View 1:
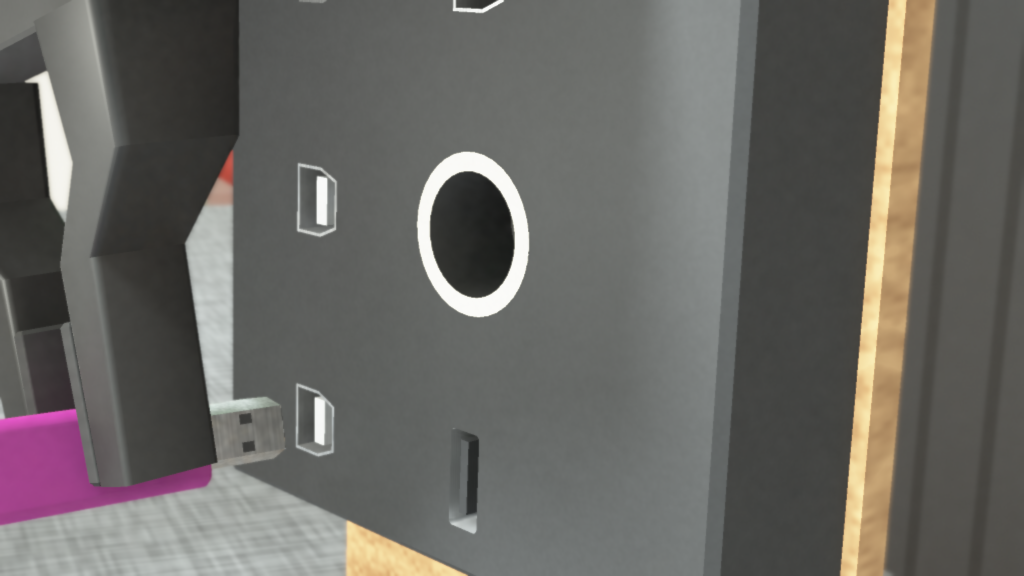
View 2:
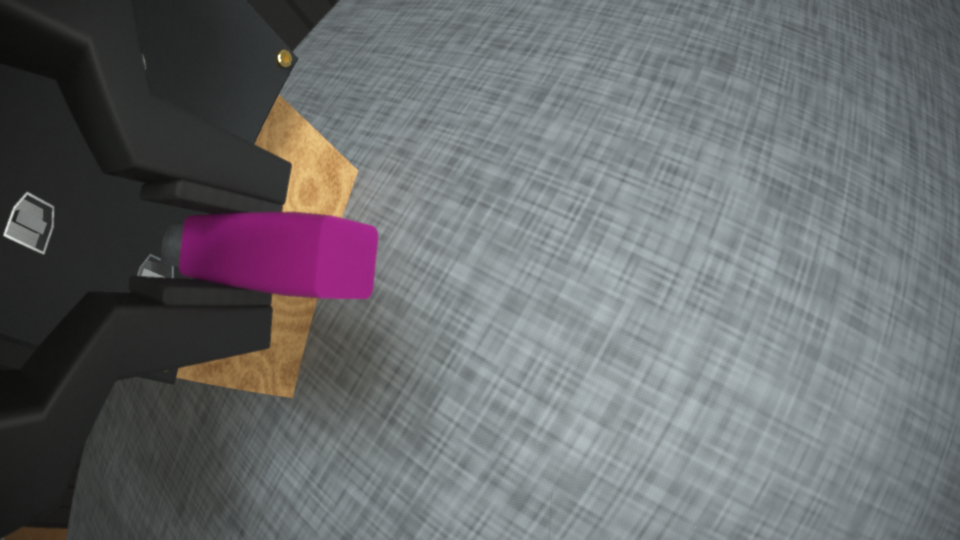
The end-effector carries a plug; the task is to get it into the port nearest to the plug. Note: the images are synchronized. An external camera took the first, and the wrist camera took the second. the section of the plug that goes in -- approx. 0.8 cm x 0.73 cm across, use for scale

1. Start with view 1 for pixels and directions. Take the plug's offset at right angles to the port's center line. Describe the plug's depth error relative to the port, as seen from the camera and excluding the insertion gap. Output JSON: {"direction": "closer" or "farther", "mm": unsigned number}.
{"direction": "closer", "mm": 8}
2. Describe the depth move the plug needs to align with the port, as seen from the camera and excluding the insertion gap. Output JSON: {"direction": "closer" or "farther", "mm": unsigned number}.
{"direction": "farther", "mm": 8}
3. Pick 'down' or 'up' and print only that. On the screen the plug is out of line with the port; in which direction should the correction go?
down
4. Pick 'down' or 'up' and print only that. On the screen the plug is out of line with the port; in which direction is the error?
up
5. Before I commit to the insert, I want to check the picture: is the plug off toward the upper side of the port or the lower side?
It's off toward the upper side in the picture.
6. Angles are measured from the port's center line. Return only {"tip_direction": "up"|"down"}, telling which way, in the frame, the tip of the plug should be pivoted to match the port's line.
{"tip_direction": "up"}
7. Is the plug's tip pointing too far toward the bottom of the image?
Yes
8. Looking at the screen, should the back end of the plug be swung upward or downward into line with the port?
downward
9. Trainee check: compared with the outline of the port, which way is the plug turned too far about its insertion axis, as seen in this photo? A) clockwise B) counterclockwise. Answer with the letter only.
B
